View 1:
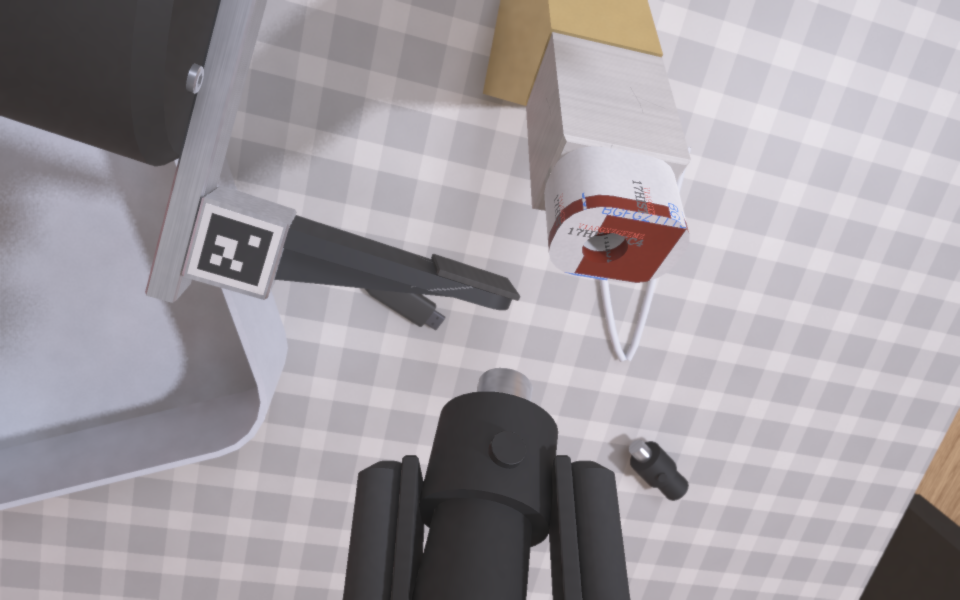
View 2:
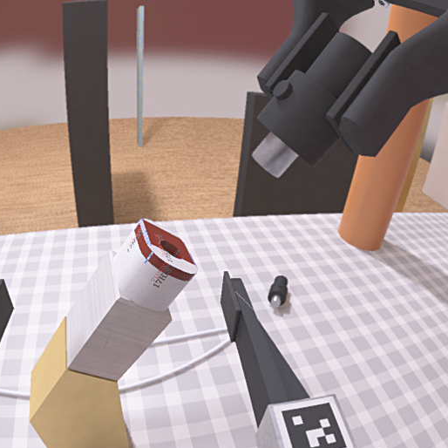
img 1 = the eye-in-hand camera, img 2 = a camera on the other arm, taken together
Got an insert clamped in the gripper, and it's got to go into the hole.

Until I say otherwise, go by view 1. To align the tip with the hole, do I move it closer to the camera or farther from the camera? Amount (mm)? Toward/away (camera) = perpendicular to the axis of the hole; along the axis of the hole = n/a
18.4 mm farther
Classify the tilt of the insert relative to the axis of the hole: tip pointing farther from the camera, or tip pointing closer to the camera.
farther
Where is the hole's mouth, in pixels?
(604, 248)
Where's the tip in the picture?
(505, 383)
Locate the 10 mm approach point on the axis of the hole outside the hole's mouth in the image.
(610, 283)
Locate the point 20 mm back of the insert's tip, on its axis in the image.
(486, 496)
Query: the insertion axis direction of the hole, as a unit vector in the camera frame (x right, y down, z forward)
[0.00, -0.80, 0.60]
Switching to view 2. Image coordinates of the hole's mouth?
(171, 249)
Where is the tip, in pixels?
(265, 165)
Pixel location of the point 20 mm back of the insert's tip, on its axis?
(316, 106)
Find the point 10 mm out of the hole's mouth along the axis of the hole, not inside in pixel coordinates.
(188, 228)
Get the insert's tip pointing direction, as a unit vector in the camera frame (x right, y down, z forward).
[-0.54, 0.65, 0.54]
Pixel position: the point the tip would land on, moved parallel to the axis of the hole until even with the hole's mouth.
(168, 287)
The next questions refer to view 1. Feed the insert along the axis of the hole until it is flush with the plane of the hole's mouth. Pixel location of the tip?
(501, 199)
